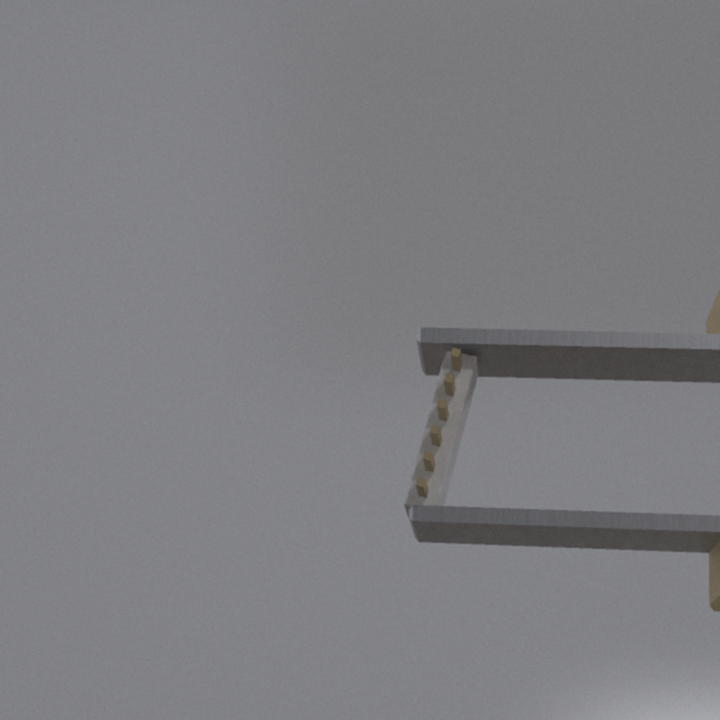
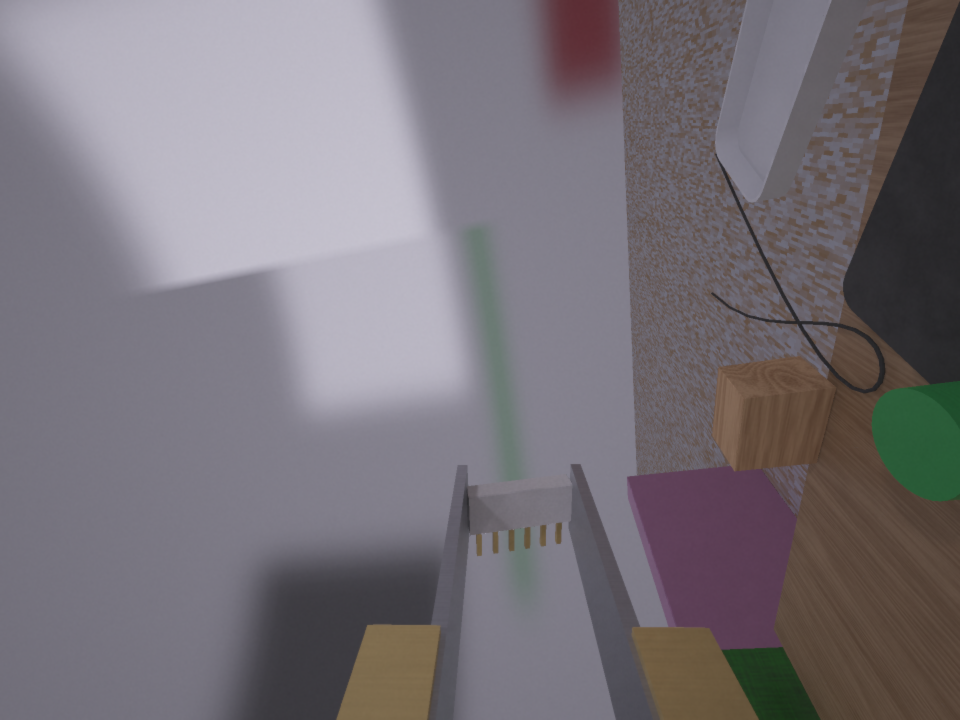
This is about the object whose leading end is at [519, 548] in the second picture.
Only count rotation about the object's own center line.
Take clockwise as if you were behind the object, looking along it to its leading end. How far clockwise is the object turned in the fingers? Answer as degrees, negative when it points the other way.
-12.4
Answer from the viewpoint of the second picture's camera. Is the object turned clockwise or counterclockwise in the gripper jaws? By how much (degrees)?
Counterclockwise, 12.4 degrees
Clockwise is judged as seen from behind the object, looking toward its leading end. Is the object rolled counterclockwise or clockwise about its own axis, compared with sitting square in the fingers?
Counterclockwise
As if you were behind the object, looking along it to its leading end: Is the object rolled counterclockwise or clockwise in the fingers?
Counterclockwise
